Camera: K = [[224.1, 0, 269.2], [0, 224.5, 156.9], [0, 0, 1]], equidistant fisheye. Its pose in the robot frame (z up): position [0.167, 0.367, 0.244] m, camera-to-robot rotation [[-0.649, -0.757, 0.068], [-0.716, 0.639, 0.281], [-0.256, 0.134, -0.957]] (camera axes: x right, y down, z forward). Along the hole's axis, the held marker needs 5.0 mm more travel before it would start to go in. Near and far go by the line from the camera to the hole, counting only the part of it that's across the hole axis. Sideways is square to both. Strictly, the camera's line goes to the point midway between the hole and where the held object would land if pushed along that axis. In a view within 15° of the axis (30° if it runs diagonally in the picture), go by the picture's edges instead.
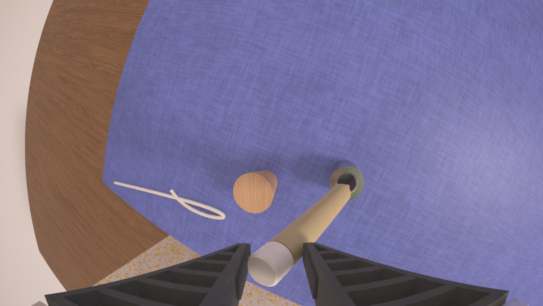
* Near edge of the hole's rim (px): (344, 174)
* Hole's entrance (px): (346, 183)
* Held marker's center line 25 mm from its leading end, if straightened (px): (351, 193)
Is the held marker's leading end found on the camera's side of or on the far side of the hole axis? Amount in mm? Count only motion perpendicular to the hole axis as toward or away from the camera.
1 mm to the far side
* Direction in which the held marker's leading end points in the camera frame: [0.55, -0.15, 0.82]
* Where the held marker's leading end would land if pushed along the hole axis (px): (348, 183)
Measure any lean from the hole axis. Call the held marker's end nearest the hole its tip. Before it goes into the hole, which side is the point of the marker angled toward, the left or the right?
It's angled toward the right.
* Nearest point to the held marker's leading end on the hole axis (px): (347, 185)
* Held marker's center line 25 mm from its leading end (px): (341, 193)
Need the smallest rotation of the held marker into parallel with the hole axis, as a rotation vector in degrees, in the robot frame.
[15, -11, 0]
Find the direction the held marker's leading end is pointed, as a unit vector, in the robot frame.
[-0.19, -0.26, -0.95]
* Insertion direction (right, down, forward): [0.26, -0.13, 0.96]
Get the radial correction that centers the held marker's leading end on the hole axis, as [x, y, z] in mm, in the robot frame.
[0.8, 0.8, 0.0]
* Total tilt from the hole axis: 19°
